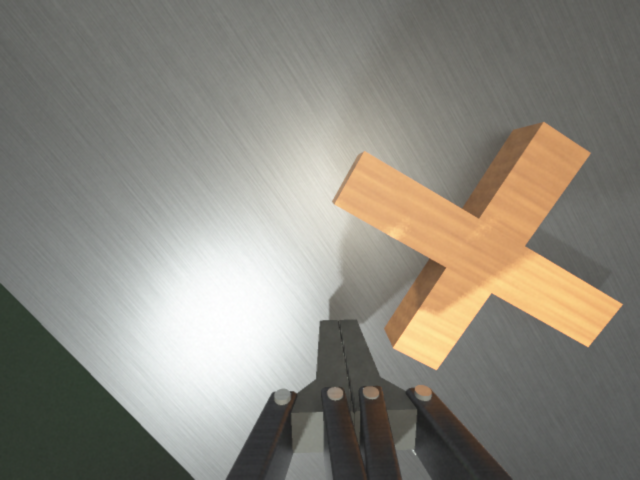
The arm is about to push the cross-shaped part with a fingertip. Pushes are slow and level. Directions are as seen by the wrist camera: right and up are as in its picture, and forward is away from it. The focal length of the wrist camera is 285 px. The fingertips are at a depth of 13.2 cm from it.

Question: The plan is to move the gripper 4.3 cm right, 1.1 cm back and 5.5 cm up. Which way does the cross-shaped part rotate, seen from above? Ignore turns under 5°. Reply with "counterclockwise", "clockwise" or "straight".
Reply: clockwise

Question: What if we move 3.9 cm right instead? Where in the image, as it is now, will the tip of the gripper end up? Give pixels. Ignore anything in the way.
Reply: (422, 333)

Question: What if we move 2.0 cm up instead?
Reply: (338, 290)
